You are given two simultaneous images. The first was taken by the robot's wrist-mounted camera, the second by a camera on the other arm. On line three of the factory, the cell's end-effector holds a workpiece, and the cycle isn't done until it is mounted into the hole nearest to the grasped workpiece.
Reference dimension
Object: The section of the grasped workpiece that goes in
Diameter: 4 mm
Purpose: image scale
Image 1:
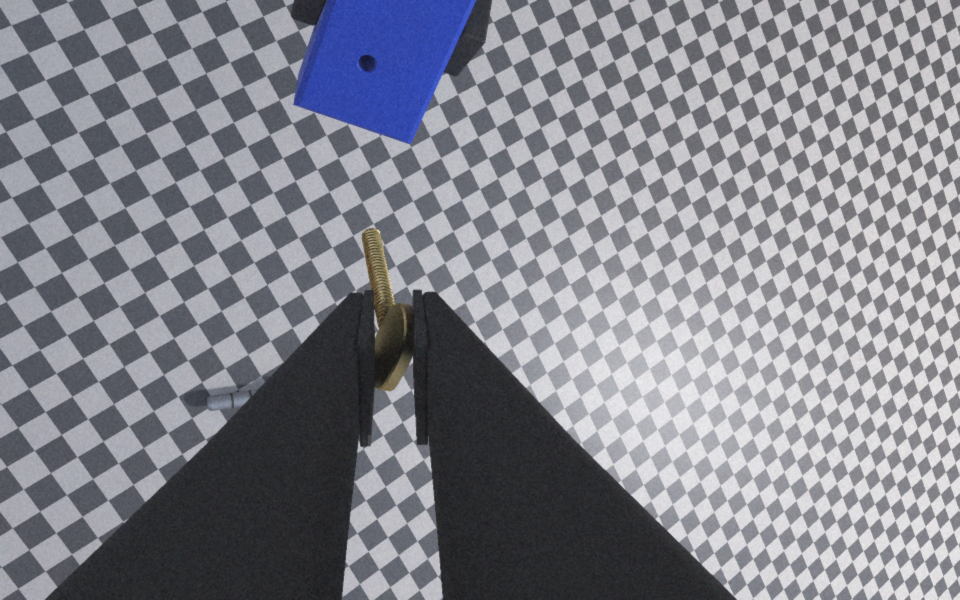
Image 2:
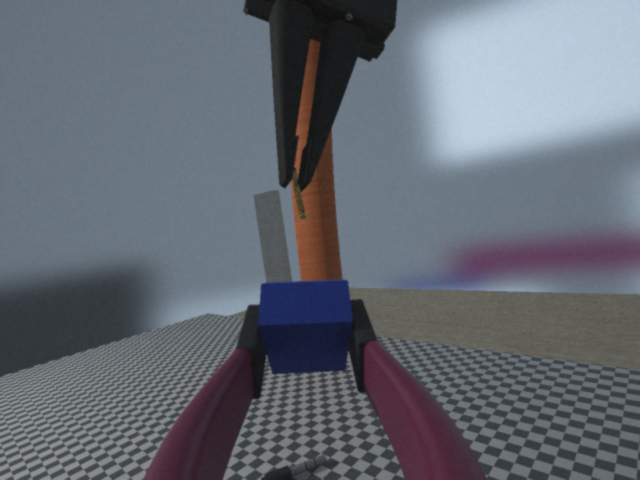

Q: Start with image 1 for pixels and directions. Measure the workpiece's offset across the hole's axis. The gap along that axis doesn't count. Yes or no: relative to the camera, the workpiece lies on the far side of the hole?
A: Yes
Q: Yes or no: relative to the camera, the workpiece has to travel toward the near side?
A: Yes
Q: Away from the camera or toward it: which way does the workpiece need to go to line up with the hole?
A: toward
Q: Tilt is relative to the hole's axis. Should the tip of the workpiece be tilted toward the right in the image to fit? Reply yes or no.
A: yes
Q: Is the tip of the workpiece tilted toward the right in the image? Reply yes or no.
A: no
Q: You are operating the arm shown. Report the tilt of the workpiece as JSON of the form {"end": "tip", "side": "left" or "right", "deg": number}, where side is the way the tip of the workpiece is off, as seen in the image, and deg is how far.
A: {"end": "tip", "side": "left", "deg": 8}
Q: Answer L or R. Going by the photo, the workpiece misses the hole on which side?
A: R
